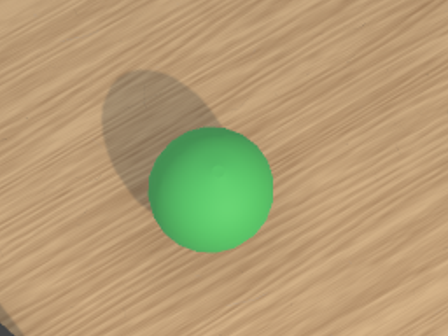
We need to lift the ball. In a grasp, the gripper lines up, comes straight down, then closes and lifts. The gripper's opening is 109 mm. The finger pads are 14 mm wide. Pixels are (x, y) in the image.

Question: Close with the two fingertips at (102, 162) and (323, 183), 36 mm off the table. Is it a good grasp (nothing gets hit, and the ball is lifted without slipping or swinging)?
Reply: Yes
